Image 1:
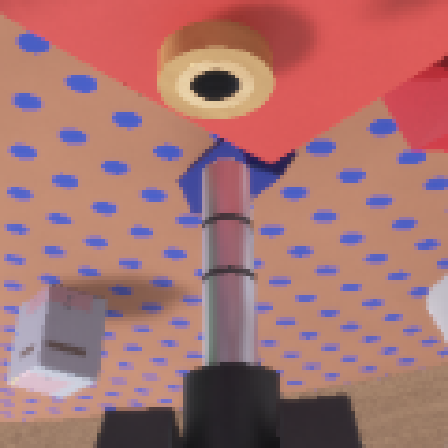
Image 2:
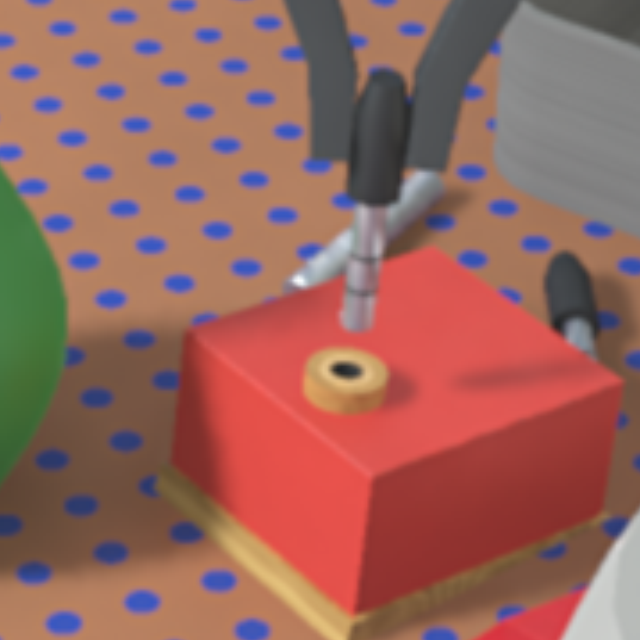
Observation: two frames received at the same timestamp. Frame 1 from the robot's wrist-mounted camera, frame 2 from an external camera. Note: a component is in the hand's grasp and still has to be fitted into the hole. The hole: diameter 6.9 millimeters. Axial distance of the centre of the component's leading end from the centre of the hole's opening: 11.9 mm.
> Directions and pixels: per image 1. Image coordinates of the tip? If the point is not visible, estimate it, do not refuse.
(225, 167)

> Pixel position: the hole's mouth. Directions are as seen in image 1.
(215, 85)

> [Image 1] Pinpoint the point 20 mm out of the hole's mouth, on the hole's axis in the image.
(218, 208)

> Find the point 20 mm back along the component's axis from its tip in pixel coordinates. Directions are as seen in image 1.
(229, 303)

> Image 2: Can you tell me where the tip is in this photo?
(356, 327)

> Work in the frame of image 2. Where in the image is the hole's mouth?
(346, 370)

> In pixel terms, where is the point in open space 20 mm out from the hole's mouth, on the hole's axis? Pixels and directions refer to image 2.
(357, 283)

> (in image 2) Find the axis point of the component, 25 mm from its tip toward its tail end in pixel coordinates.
(370, 215)

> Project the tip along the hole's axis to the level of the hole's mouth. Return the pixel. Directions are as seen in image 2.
(350, 378)

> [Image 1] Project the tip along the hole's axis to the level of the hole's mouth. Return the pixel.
(223, 97)

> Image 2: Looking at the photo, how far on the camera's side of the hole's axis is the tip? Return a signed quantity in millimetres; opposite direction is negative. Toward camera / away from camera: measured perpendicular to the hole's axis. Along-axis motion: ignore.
2.8

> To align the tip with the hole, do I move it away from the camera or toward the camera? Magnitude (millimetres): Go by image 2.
2.8 mm away
